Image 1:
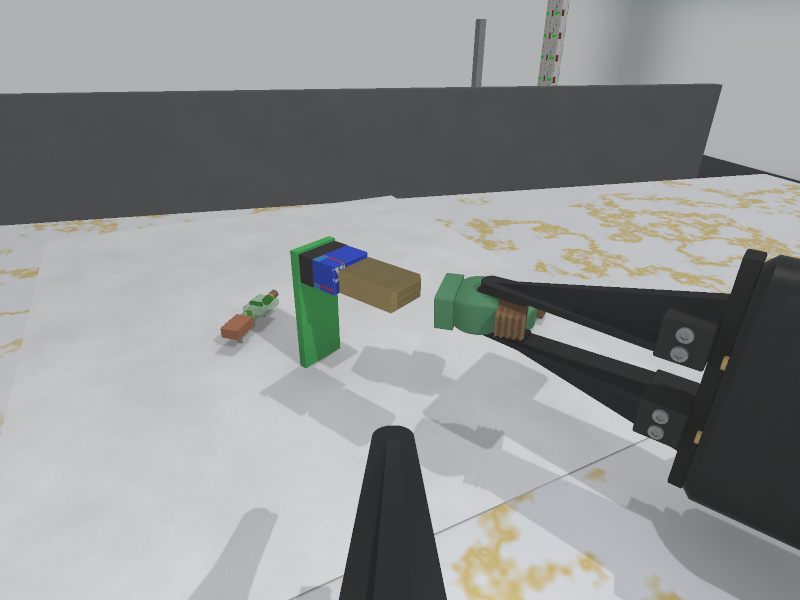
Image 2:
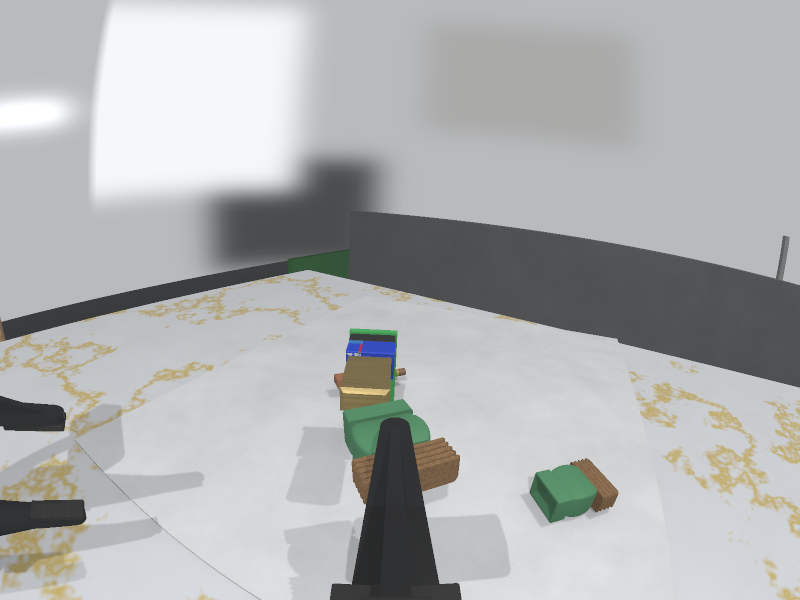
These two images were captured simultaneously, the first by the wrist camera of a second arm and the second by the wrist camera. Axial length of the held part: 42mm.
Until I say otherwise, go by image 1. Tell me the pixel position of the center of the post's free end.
[409, 294]

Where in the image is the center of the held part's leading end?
[440, 299]

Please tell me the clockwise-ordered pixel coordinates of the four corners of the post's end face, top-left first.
[397, 293], [421, 280], [420, 296], [396, 309]

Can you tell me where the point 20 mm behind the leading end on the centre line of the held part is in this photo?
[481, 304]

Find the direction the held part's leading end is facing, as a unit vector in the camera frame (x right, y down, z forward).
[-0.96, -0.13, 0.26]

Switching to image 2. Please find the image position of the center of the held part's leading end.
[374, 421]

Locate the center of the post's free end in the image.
[364, 402]

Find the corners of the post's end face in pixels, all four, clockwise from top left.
[343, 393], [385, 395], [384, 411], [343, 409]

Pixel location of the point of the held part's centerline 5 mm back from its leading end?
[378, 427]

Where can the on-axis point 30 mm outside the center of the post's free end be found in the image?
[358, 441]

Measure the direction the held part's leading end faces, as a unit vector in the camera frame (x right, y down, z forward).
[-0.38, -0.26, 0.89]

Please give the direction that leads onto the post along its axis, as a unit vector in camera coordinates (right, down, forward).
[0.00, -0.28, 0.96]

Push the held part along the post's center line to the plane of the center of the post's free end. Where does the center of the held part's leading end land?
[376, 403]

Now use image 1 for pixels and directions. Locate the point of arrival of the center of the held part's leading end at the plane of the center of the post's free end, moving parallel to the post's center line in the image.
[415, 290]

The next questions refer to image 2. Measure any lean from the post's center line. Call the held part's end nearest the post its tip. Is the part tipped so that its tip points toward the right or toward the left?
Its tip points toward the left.

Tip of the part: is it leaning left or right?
Left.

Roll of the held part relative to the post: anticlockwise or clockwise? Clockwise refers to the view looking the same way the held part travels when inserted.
Anticlockwise

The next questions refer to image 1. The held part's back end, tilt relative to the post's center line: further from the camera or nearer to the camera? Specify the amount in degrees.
18° further

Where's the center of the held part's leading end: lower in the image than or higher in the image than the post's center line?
Higher

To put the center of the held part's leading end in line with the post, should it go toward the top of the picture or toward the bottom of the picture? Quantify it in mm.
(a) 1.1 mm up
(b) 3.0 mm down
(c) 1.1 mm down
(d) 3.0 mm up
b
